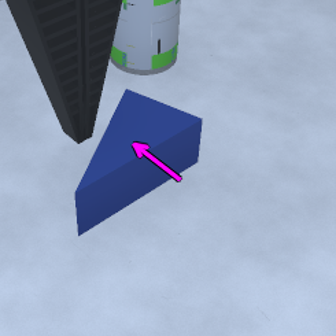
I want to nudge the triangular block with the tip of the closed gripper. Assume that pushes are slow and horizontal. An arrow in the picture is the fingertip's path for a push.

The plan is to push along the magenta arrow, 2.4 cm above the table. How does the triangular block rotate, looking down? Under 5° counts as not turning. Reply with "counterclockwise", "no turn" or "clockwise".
no turn
